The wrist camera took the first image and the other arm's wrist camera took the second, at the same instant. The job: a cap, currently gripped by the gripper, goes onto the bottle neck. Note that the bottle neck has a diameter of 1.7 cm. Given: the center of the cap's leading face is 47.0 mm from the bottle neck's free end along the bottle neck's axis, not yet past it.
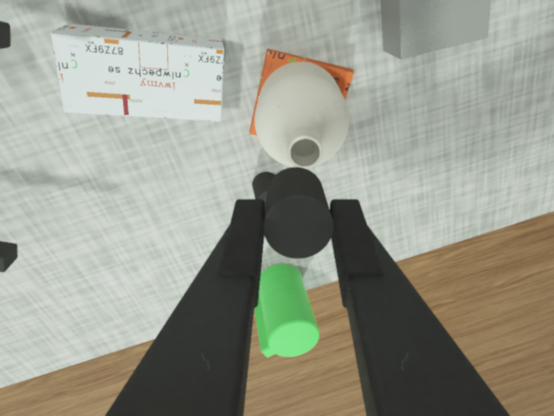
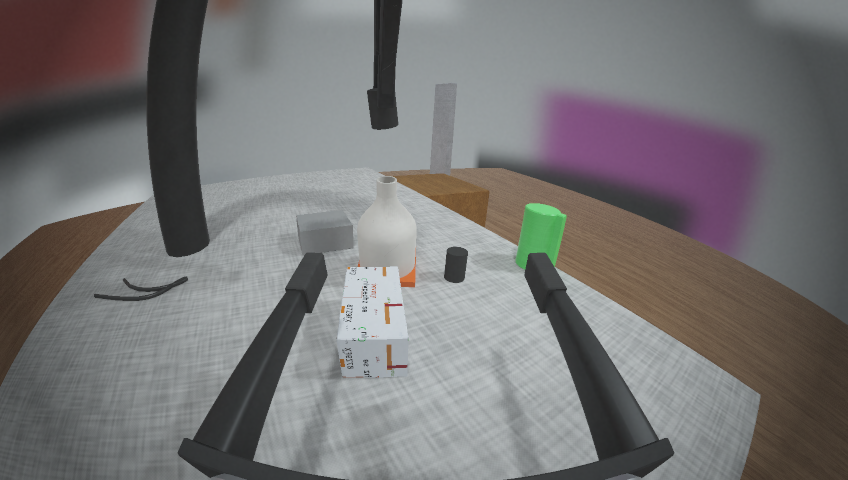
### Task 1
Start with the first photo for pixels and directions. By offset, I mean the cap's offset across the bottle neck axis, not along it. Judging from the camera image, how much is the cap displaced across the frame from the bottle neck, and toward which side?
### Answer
5.1 mm toward the left

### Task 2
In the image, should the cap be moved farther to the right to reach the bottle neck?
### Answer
Yes

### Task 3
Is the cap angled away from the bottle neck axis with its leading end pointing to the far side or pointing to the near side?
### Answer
Far side

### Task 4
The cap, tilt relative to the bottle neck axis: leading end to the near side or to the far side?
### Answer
Far side

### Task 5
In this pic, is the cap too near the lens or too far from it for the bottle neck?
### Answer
Too near

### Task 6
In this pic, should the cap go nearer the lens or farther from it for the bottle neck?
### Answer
Farther
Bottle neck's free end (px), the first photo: [305, 152]
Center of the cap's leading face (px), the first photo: [295, 194]
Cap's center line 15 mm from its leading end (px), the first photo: [296, 209]
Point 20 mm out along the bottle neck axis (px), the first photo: [306, 170]
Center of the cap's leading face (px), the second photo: [385, 126]
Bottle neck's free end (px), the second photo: [386, 179]
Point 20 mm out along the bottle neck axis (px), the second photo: [386, 157]
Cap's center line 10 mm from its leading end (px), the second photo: [383, 113]
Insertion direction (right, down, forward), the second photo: [-0.06, 0.83, 0.56]
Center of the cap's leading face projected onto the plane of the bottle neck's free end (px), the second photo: [384, 182]
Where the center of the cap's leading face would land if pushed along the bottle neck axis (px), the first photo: [293, 147]
